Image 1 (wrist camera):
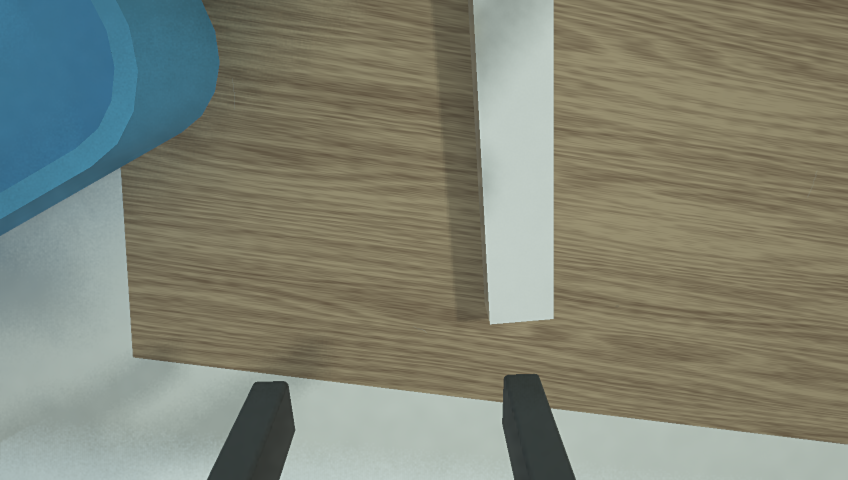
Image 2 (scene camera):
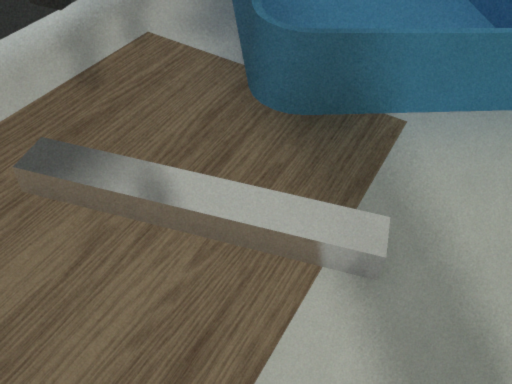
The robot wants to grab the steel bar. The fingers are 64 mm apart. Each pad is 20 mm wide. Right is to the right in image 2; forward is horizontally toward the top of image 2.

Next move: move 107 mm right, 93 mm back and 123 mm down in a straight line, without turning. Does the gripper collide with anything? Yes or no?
Yes
